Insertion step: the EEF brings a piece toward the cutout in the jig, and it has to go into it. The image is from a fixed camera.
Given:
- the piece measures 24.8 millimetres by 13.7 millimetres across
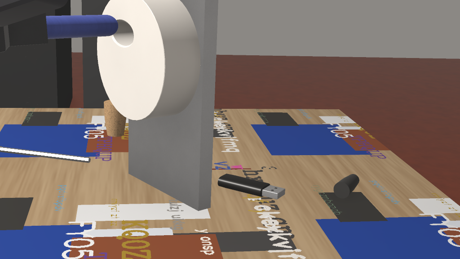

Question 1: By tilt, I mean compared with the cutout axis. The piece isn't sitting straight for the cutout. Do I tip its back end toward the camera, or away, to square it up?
Away

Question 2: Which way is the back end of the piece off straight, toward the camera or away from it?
Toward the camera, by 8°.

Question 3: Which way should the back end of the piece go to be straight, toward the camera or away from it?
Away from the camera, by 8°.

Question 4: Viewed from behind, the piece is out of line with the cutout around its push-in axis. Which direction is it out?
Counterclockwise

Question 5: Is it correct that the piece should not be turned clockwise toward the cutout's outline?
No

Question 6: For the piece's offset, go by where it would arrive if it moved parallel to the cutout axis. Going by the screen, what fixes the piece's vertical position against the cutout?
Bring it lower

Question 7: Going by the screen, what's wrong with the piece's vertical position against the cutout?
It's high

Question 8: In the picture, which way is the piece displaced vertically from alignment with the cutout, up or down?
Up

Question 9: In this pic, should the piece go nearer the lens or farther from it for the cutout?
Nearer

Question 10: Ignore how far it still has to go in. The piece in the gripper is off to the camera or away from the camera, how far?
Away from the camera, 12 mm.
